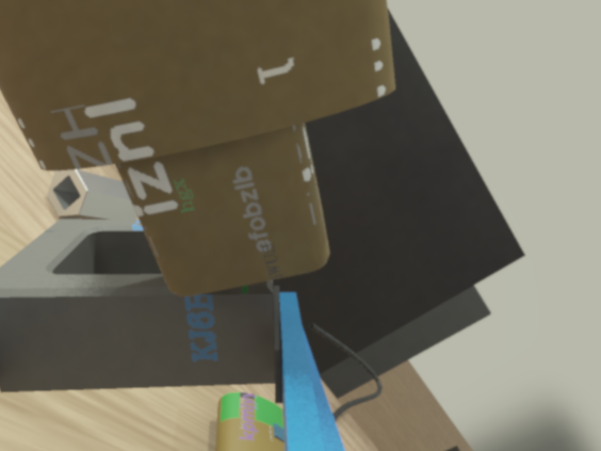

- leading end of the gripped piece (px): (254, 251)
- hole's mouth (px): (135, 247)
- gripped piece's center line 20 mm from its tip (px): (221, 141)
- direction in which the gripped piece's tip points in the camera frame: [0.19, 0.82, 0.54]
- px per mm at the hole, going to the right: 4.6
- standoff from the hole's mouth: 8.4 mm
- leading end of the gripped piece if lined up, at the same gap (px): (129, 211)

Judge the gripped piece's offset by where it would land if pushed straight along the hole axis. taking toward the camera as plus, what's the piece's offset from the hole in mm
+28.7 mm

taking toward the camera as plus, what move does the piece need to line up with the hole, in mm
-28.7 mm

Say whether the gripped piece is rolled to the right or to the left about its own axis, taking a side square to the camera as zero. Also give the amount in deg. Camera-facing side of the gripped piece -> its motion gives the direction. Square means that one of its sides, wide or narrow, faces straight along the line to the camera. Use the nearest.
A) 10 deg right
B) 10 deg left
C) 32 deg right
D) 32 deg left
B

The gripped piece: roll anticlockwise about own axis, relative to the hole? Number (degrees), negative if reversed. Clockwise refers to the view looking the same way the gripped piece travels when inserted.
-3
